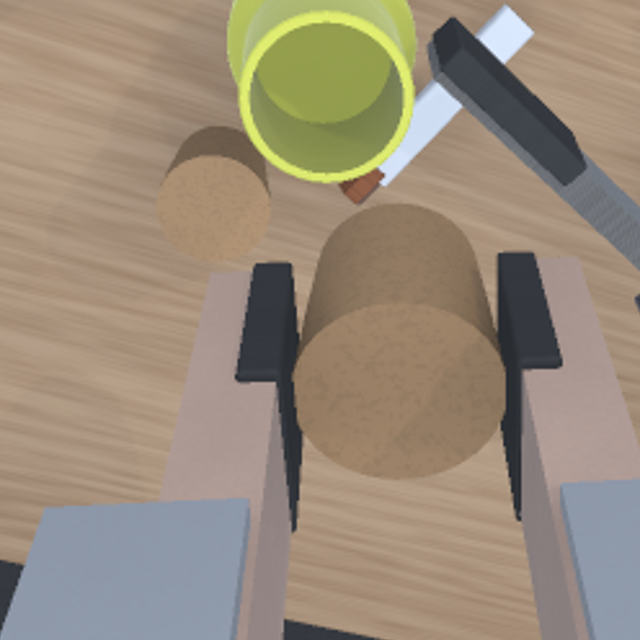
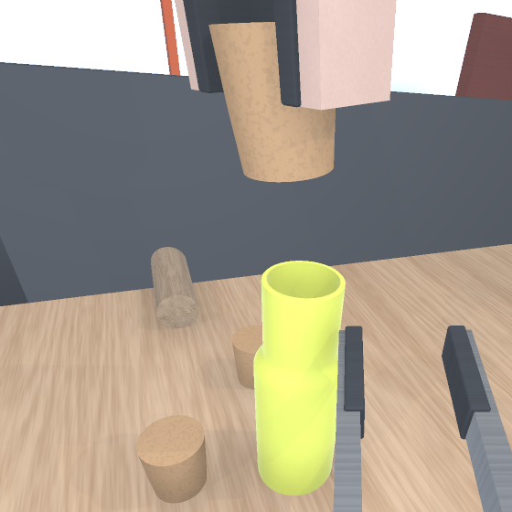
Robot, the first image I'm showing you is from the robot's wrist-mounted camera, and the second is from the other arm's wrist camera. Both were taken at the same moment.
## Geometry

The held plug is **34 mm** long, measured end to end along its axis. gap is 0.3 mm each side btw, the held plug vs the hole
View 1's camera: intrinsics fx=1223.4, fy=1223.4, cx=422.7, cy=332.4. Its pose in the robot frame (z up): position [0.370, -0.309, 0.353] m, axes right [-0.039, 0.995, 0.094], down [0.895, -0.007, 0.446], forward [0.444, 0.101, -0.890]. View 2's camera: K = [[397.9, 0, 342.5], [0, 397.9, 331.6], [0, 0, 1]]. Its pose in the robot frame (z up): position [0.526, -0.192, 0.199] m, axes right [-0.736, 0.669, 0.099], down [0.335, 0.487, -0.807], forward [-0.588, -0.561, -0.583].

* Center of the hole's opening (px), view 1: (327, 100)
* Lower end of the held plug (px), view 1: (397, 275)
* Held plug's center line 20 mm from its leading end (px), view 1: (398, 340)
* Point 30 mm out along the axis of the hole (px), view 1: (331, 148)
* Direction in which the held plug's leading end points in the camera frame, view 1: [-0.03, -0.54, 0.84]
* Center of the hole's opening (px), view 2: (303, 279)
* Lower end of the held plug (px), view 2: (288, 168)
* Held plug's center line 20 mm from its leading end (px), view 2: (280, 90)
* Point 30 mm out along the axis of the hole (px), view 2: (307, 205)
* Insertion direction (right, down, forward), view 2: [-0.10, 0.81, 0.58]
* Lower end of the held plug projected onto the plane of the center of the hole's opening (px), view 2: (286, 302)
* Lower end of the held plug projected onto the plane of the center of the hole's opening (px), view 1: (380, 180)
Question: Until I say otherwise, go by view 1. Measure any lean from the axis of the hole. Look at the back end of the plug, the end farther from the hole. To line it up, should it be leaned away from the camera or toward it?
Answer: Toward it
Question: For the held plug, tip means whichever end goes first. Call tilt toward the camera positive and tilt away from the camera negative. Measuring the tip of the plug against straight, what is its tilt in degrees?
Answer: +5.8°
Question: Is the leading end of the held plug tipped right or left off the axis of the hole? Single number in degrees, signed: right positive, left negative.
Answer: 4.6
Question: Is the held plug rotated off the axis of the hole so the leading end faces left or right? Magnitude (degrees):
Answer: 4.6° right
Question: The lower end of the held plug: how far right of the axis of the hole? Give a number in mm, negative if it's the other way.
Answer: 8
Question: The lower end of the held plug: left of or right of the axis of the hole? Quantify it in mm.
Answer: 8 mm right
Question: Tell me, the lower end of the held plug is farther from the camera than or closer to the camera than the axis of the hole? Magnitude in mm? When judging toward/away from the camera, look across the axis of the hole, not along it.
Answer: 18 mm farther
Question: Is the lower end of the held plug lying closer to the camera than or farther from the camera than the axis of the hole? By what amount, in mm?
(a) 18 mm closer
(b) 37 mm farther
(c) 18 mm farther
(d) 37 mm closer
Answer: c
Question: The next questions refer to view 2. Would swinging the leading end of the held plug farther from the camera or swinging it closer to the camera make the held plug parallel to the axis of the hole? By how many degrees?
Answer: 1.0° closer
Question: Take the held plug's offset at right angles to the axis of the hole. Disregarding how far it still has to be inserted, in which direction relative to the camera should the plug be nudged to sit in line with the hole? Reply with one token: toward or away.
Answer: away
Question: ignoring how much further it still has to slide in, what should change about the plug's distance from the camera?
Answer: make it farther
